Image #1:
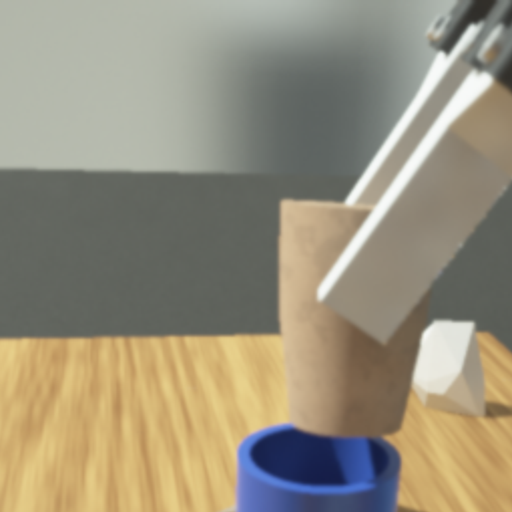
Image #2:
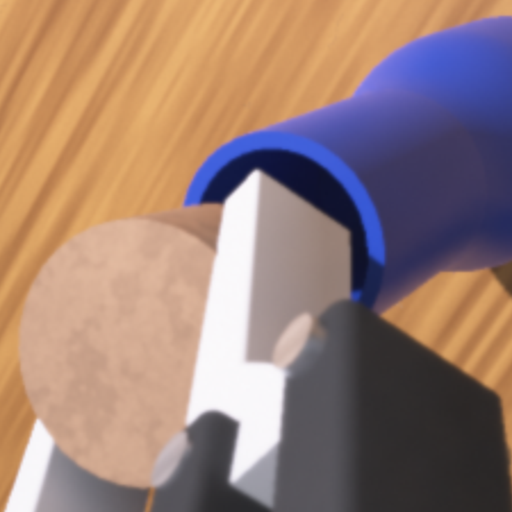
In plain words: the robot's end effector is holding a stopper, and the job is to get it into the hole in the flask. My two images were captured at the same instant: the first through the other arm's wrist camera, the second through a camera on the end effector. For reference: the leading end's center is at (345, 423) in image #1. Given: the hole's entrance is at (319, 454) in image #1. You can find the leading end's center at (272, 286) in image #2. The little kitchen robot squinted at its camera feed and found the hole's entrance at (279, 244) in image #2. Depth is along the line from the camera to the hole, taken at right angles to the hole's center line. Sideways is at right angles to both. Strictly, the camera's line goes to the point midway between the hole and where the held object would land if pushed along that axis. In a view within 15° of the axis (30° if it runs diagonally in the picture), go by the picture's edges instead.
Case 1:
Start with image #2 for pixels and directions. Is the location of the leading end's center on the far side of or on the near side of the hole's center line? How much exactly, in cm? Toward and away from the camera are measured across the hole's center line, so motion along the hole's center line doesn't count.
Near side, 0.05 cm
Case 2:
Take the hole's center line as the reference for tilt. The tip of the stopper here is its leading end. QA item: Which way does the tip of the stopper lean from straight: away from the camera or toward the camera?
The tip leans 9.3° away from the camera.
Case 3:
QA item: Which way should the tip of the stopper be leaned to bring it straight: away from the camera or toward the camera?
The tip should be leaned 9.3° toward the camera.
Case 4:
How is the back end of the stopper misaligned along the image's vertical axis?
Tilted up
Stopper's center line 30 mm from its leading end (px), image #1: (358, 249)
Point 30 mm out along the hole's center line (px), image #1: (329, 292)
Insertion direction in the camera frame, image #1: [-0.05, 0.89, 0.45]
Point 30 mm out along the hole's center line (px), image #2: (150, 311)
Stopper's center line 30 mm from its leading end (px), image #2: (167, 338)
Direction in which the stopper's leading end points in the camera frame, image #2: [0.28, 0.02, 0.96]
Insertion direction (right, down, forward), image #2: [0.40, -0.09, 0.91]
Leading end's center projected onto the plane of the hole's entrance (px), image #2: (297, 272)
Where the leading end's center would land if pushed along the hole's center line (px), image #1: (343, 457)
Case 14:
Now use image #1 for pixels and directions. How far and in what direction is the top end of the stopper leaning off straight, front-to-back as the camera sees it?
9.5° away from the camera
